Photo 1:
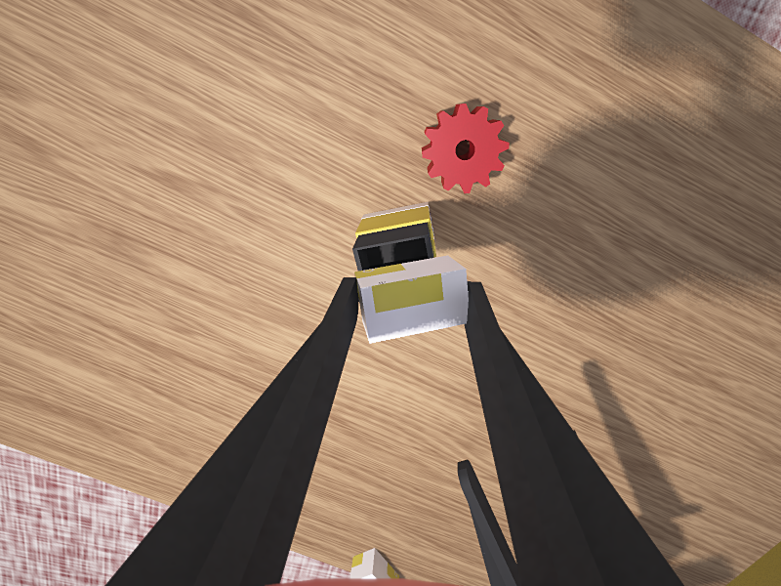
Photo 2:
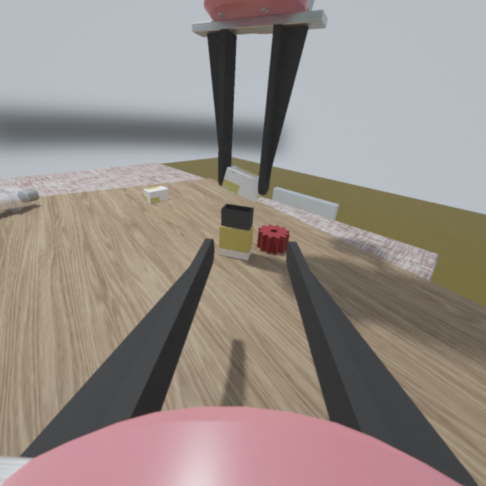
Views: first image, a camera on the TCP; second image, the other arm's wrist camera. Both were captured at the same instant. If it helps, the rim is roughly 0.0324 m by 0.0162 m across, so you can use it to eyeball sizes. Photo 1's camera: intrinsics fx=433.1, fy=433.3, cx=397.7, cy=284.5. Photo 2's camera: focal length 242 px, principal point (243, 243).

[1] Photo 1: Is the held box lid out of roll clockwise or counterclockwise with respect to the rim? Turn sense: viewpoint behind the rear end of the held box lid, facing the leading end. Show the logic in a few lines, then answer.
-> Across its leading end, its midline runs from (358, 297) to (450, 279)
Matched to the rim, that would run from (359, 300) to (449, 276)
So it's rolled about 5° clockwise
Answer: Clockwise

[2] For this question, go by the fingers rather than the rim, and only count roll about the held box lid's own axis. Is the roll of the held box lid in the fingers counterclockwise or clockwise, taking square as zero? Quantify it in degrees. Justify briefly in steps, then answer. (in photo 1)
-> Across its leading end, its midline runs from (358, 297) to (450, 279)
Square in the fingers, that would run from (357, 290) to (450, 286)
So it's rolled about 9° counterclockwise
Answer: 9 degrees counterclockwise

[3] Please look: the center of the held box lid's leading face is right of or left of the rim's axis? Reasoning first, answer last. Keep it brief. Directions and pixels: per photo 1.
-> Leading end at (404, 288), rim at (394, 259)
Gap along the axis ≈ 19.1 mm
Pushed straight on, it lands at (406, 270)
Its miss has a component of 13.0 px right
Scale that way ≈ 2.36 px/mm
Offset = 13.0 / 2.36 = 5.5 mm
Answer: Right

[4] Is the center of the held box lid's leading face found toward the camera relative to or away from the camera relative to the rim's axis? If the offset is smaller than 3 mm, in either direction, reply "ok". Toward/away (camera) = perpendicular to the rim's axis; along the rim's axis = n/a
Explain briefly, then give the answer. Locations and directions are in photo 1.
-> Photo 1: leading end at (404, 288), rim at (394, 259)
Photo 2: leading end at (240, 192), rim at (237, 207)
Let g be the gap along the axis, d the offset away from photo 1's camera, and s the offset to the right in photo 1
s ≈ 5.5 mm
In photo 1 it looks 10.2 mm out along the axis: 0.33 g + 0.94 d - 0.04 s = 10.2
In photo 2 it looks 15.6 mm out along the axis: 0.94 g - 0.29 d - 0.19 s = 15.6
Solving: g = 19.1 mm, d = 4.4 mm
Answer: Away

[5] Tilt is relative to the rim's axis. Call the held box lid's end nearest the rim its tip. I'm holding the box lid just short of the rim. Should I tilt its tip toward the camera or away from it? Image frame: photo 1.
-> Toward the camera.

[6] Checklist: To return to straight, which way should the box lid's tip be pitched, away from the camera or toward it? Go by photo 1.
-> The tip should be pitched 7° toward the camera.

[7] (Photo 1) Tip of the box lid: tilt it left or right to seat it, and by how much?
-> Right by 13°
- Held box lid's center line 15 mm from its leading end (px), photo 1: (413, 300)
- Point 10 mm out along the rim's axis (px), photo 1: (392, 268)
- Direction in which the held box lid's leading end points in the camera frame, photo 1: [-0.20, -0.29, 0.94]
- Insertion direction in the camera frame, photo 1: [0.04, -0.38, 0.92]
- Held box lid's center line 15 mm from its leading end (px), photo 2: (245, 178)
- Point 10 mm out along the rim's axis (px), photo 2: (238, 199)
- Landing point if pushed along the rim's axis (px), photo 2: (239, 210)
